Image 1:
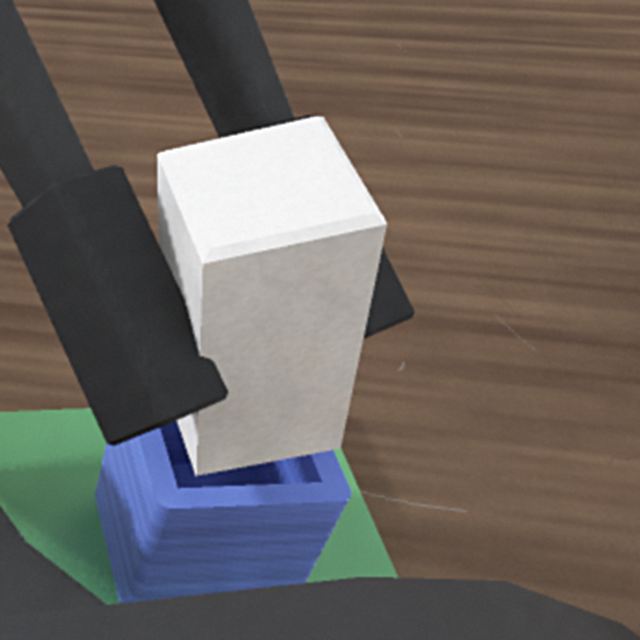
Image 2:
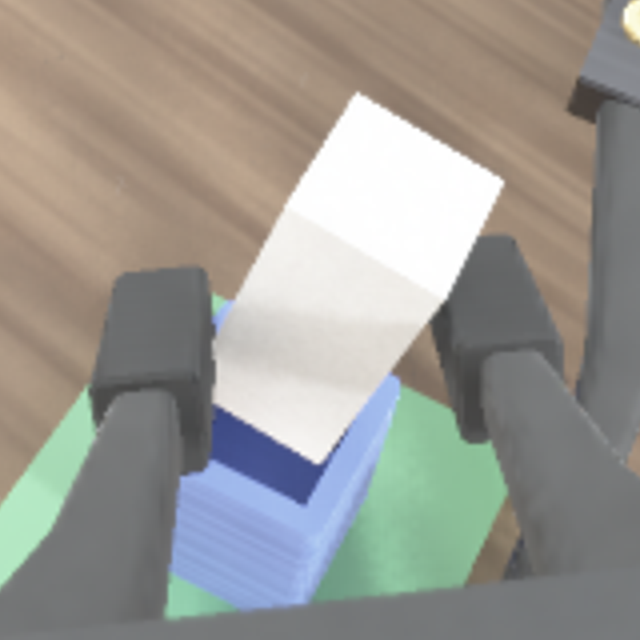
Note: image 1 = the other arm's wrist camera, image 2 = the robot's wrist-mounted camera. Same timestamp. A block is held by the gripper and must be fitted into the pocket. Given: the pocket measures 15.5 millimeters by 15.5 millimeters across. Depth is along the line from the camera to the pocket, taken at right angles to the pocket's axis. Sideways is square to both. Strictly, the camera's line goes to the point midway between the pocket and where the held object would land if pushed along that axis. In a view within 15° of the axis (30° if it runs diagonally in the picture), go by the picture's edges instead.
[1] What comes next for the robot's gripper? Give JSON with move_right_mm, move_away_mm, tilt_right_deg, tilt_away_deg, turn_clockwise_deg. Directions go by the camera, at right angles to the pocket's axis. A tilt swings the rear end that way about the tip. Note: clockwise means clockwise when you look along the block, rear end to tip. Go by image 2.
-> {"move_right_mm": -0.5, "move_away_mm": -1.5, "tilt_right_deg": -12, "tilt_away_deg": 1, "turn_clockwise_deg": 2}
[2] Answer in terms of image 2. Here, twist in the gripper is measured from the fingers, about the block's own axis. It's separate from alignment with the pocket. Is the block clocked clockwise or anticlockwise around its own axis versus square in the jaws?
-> clockwise
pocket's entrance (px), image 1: (230, 430)
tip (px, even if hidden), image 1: (245, 412)
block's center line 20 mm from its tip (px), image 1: (256, 282)
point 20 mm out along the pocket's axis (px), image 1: (278, 296)
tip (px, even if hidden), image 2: (282, 374)
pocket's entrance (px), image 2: (270, 412)
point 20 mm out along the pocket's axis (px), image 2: (292, 297)
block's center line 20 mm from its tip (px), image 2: (351, 267)
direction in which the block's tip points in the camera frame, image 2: [-0.34, 0.52, 0.78]
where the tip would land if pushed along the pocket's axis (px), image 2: (277, 400)
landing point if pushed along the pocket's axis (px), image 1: (234, 441)
